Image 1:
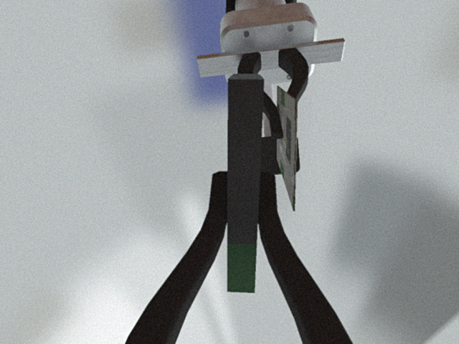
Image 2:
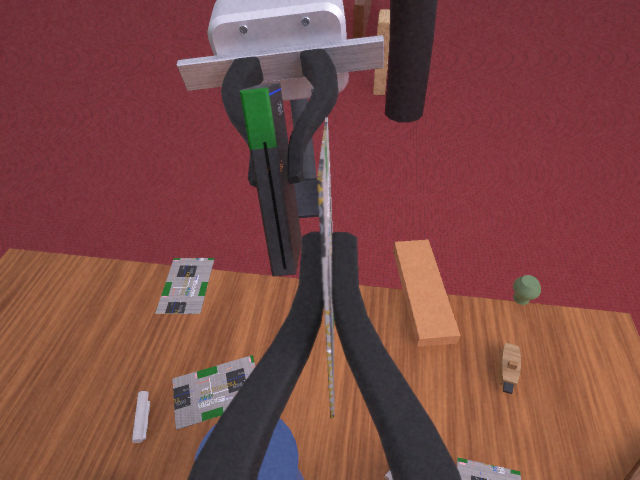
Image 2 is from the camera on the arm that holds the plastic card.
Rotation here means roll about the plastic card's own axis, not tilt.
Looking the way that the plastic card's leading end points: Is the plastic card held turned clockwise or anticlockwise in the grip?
Anticlockwise
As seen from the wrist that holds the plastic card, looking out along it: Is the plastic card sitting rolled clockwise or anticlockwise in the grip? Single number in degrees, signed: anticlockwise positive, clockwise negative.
3.4
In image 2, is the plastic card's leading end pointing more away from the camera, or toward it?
Away
